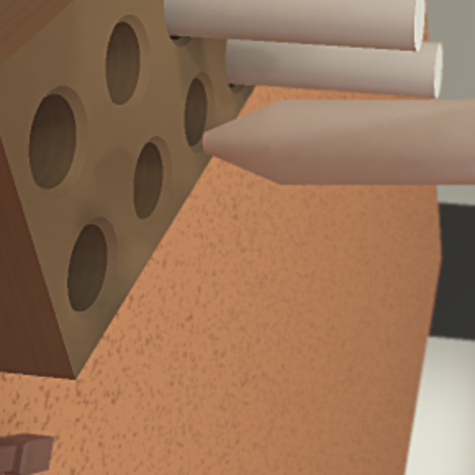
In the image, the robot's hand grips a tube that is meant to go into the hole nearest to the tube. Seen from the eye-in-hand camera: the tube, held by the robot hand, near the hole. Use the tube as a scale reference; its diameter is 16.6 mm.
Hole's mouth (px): (60, 142)
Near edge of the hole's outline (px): (34, 140)
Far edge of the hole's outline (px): (84, 143)
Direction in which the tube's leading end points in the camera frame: [-1.00, 0.00, 0.05]
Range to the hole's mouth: 20.2 cm
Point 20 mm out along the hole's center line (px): (156, 149)
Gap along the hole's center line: 29.9 mm
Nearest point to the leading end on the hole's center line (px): (205, 153)
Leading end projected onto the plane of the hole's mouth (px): (61, 131)
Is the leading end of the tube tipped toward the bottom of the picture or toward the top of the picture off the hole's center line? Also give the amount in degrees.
Down, 4 degrees
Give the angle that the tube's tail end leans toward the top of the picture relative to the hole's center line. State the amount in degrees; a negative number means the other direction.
4
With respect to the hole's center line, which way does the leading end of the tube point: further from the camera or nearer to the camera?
Nearer
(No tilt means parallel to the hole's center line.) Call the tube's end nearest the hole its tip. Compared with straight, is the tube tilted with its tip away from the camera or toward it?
It's tilted with its tip toward the camera.
